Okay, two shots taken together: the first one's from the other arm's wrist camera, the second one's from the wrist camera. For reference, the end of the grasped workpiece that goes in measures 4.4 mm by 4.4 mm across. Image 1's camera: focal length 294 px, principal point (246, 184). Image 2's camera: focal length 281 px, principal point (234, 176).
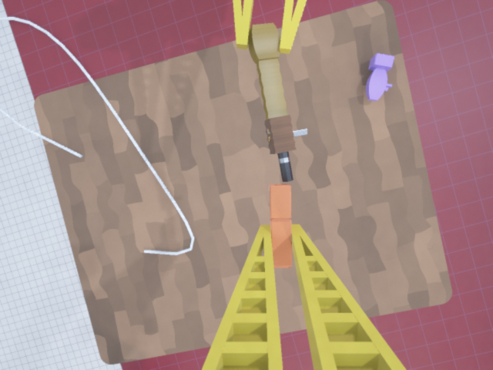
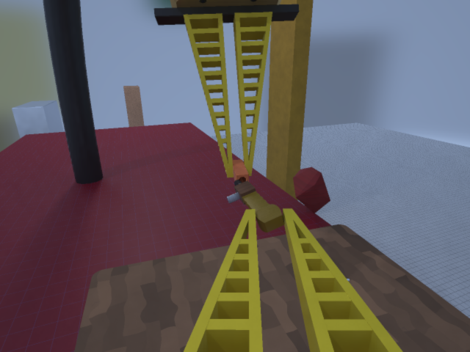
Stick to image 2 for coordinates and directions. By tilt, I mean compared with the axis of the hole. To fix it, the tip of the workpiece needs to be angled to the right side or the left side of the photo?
It needs to be angled to the right side.
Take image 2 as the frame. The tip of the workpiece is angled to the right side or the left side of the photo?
It is angled to the left side.
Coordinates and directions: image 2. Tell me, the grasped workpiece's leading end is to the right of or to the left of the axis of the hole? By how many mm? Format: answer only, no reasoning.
4 mm left
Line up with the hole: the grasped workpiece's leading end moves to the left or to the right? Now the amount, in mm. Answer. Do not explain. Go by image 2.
4 mm right
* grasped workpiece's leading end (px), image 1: (287, 180)
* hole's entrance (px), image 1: (279, 184)
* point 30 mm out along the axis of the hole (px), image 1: (278, 113)
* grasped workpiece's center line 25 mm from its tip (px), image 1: (277, 123)
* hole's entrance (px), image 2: (242, 180)
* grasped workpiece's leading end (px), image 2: (237, 182)
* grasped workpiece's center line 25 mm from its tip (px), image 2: (248, 195)
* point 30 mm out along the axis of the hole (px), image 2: (249, 199)
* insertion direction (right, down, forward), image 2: [-0.10, -0.33, 0.94]
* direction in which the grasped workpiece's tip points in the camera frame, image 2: [-0.25, -0.26, 0.93]
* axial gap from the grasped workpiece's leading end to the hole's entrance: 2 mm
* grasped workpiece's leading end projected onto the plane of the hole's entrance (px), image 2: (237, 182)
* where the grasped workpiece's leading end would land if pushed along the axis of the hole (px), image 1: (287, 184)
